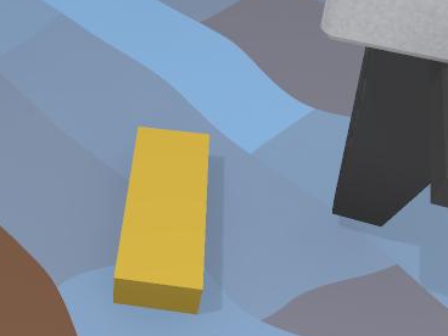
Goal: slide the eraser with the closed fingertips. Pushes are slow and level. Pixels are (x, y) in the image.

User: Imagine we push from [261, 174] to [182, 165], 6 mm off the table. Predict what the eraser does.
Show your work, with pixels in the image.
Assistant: In the image, it goes mostly left.
The center of mass is at [165, 211].
The push's line passes above the center of mass.
Pushing left, above the center of mass, turns it counterclockwise.
Answer: It slides, and turns counterclockwise by about 25° (seen from above).
